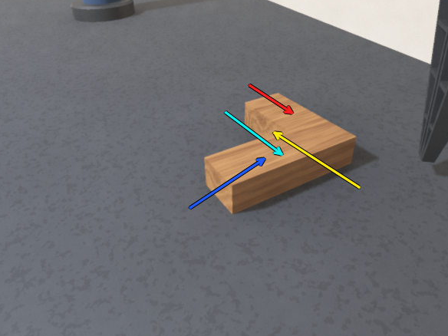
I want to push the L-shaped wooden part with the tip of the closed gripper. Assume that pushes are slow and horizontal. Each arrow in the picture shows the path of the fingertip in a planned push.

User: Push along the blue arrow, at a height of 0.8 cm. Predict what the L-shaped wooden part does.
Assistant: It slides along with almost no turn.
